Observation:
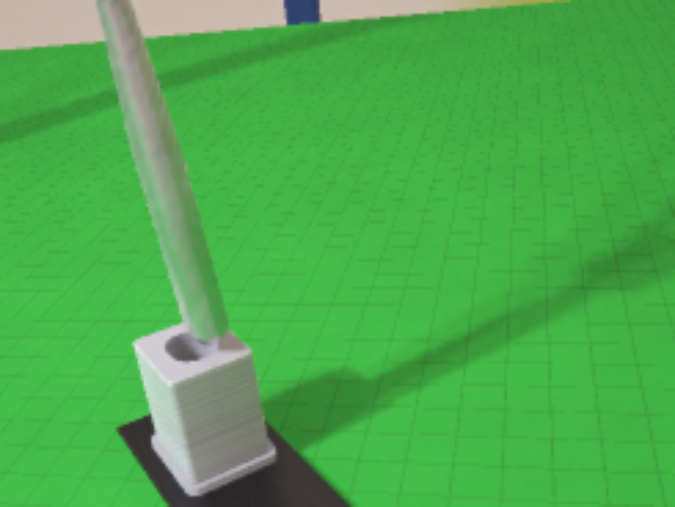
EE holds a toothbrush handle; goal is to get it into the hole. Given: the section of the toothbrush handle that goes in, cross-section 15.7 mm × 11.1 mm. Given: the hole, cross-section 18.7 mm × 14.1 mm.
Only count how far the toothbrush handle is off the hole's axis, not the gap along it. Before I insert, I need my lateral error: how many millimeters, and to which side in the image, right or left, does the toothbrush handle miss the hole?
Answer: 6.1 mm, right
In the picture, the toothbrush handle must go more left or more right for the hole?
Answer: More left
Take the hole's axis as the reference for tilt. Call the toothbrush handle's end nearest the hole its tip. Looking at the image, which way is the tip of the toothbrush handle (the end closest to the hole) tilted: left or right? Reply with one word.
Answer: right
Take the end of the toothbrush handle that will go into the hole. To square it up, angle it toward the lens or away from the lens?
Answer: Toward the lens
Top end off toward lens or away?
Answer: toward
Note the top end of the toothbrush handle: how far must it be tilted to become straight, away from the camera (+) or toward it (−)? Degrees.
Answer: 2°
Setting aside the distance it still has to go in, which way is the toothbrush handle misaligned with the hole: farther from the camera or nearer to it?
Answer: Nearer
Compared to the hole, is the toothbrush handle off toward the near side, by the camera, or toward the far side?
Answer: Toward the near side, 4.7 mm.
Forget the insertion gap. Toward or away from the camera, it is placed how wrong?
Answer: Too much toward the camera
